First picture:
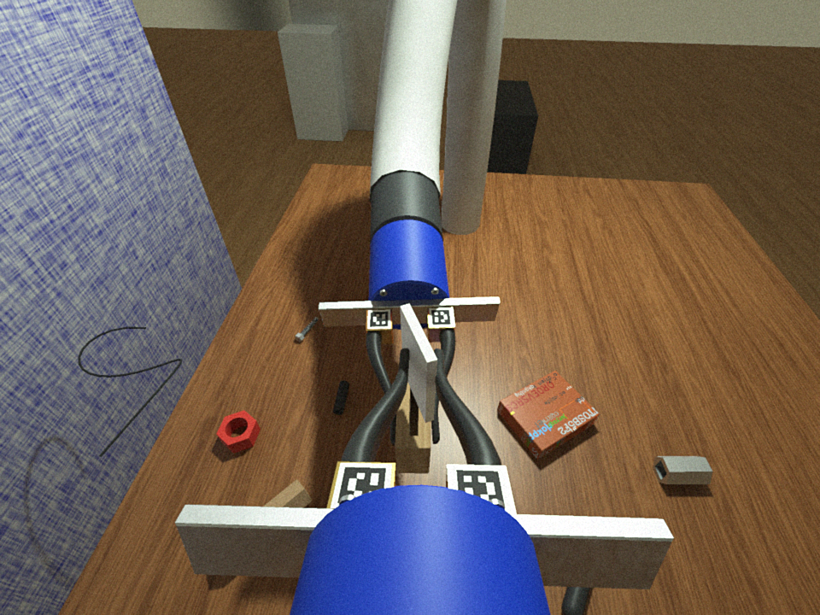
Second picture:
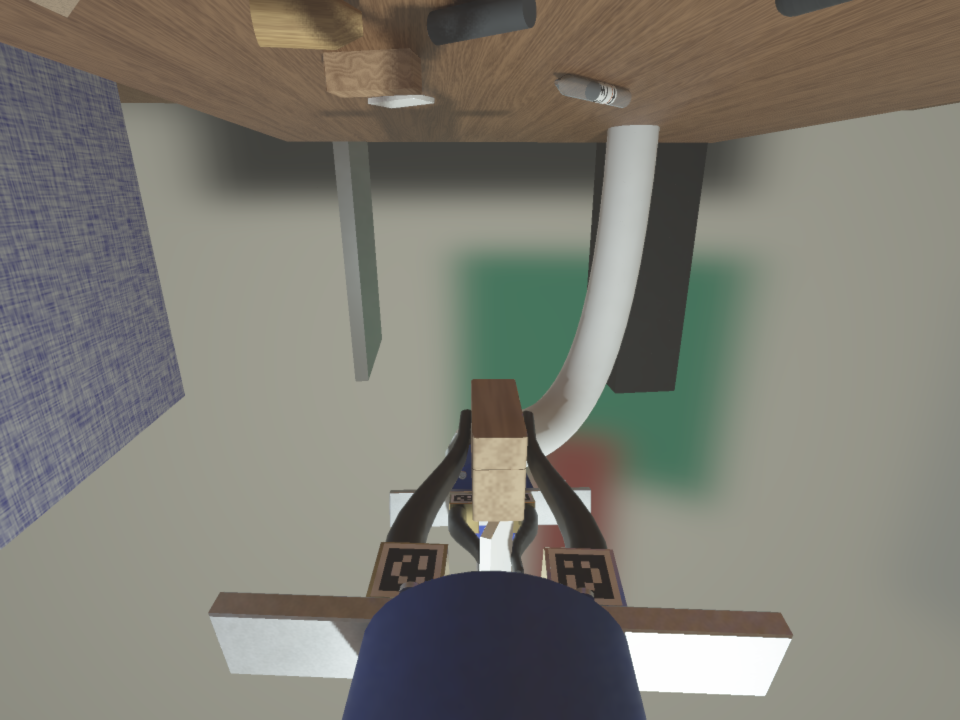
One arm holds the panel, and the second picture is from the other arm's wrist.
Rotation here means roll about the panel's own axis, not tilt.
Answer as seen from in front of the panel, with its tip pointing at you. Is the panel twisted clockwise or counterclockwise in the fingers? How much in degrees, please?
Clockwise, 22°
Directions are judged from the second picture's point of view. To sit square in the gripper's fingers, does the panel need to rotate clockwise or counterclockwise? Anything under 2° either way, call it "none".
Counterclockwise
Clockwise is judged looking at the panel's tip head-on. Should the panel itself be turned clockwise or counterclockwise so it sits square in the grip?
Counterclockwise
